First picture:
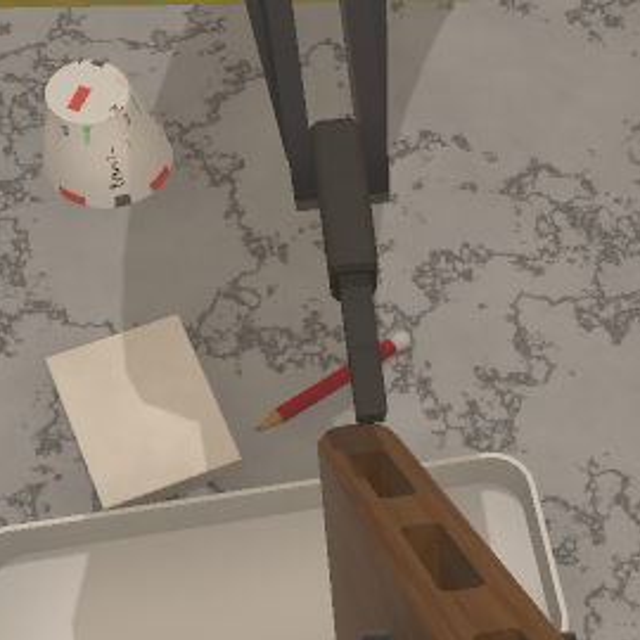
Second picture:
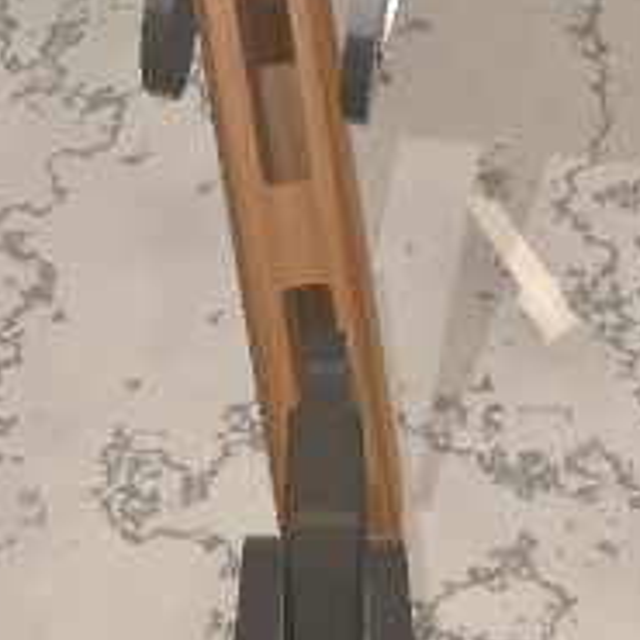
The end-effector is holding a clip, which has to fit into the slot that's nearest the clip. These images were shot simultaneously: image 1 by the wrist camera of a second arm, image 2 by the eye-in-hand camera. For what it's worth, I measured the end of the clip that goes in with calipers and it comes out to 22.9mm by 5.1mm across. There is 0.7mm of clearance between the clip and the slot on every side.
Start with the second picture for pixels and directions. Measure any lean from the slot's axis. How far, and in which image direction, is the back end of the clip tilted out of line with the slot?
3° to the right
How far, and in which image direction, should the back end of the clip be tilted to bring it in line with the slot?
3° to the left
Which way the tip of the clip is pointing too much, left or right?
It points too much to the left.
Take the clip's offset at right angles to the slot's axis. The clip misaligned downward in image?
Yes
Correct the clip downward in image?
No
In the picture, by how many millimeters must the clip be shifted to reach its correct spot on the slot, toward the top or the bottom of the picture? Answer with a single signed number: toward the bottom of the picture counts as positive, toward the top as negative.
-2.2 mm
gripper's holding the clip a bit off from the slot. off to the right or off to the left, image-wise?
to the right
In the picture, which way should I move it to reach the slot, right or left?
left
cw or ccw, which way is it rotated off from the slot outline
cw
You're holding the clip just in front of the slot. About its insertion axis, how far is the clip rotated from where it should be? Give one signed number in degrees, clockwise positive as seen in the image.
+9°
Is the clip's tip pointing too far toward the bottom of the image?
No
